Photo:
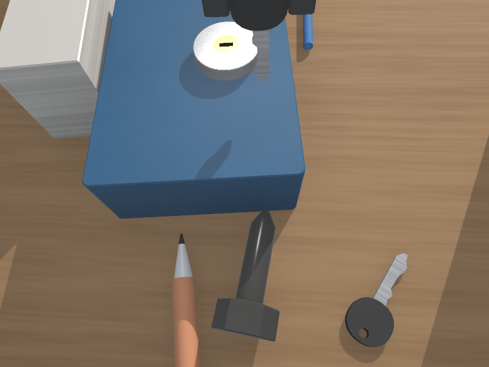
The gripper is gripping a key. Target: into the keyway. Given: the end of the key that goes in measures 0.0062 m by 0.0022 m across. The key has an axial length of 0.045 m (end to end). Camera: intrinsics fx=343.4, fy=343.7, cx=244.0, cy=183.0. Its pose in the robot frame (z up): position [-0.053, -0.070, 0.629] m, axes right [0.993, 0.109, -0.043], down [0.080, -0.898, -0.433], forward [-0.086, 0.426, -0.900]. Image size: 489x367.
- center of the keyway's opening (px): (226, 44)
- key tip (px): (261, 79)
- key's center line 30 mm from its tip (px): (259, 16)
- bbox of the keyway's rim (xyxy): [219, 42, 233, 47]
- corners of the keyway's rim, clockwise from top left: (219, 43), (233, 42), (233, 46), (219, 47)
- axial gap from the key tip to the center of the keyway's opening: 6 mm
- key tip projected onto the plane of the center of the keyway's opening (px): (261, 89)
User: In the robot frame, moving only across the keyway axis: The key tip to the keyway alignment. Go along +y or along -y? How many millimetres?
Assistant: +y, 25 mm
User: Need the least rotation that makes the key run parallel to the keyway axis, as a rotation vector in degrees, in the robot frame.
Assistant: [0, 2, 0]
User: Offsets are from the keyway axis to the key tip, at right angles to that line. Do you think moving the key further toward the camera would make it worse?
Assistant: Yes
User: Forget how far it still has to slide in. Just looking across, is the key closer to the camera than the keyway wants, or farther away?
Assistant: closer
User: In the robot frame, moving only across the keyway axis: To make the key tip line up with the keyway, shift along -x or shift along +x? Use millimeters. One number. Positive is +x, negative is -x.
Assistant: -19
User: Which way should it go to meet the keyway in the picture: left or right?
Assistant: Left
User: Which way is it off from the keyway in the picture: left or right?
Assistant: Right
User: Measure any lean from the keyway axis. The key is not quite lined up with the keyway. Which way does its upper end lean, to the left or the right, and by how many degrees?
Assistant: To the left, 2°
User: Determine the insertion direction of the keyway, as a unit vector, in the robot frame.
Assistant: [0.00, 0.00, -1.00]
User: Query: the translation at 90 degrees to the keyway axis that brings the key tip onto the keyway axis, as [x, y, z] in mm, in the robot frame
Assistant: [-18.9, 25.5, 0.0]
